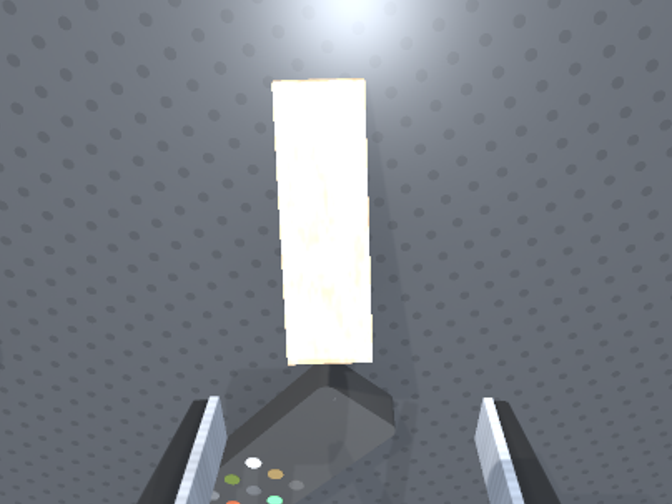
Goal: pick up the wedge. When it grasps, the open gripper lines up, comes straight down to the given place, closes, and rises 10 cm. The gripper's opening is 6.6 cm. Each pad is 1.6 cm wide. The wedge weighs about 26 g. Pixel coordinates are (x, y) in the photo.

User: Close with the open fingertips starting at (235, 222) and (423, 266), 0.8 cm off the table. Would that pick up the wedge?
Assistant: Yes
